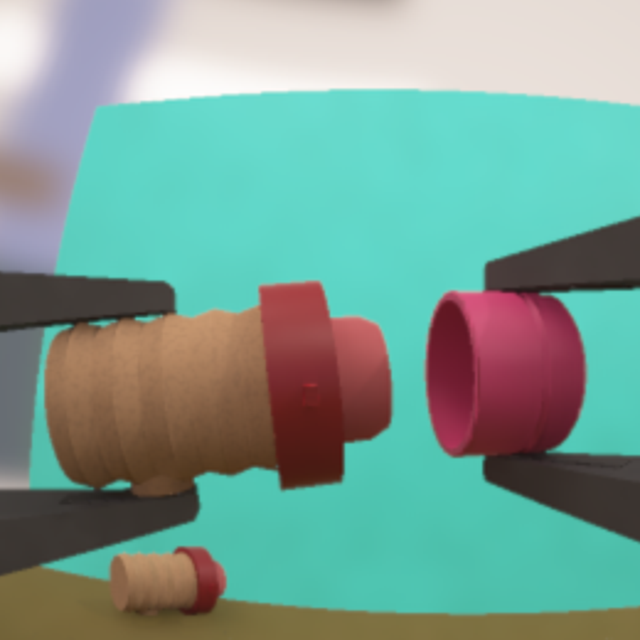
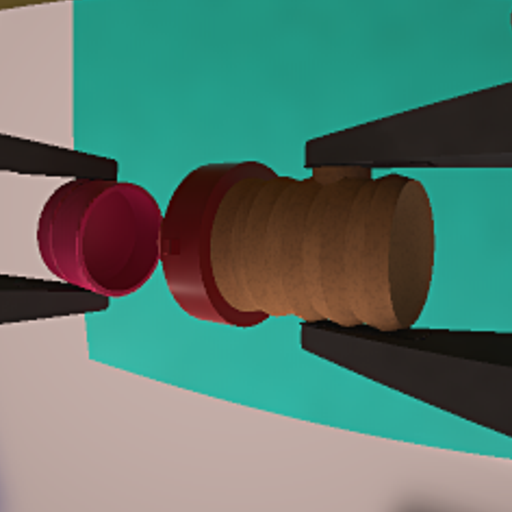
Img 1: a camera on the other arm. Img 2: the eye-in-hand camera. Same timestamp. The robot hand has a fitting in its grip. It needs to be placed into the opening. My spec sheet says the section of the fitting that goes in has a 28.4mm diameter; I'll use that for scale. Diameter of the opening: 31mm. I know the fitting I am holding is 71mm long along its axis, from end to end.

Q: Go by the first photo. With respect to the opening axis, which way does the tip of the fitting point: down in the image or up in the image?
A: up

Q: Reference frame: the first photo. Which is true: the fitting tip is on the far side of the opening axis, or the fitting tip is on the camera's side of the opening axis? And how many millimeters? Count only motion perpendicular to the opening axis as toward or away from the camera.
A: far side, 15.6 mm

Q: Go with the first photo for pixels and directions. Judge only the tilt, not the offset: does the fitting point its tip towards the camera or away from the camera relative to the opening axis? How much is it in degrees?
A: towards, 0.4 degrees
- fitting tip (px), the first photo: (379, 376)
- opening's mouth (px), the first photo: (447, 374)
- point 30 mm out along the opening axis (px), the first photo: (302, 376)
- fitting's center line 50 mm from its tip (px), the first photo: (160, 398)
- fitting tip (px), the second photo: (186, 240)
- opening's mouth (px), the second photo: (124, 240)
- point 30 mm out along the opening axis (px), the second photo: (197, 256)
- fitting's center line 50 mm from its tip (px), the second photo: (333, 249)
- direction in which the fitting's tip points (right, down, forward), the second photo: [-0.80, -0.02, 0.60]
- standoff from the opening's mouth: 11.1 mm
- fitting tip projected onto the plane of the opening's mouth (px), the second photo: (161, 235)
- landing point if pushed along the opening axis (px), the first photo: (426, 375)
